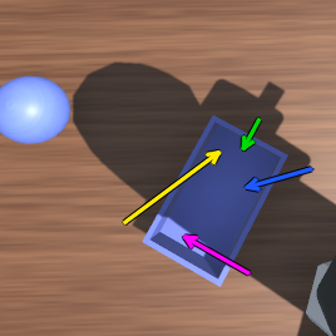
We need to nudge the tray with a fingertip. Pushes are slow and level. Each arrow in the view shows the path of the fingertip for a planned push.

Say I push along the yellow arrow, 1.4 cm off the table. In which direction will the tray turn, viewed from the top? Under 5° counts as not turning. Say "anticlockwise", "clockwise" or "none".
clockwise
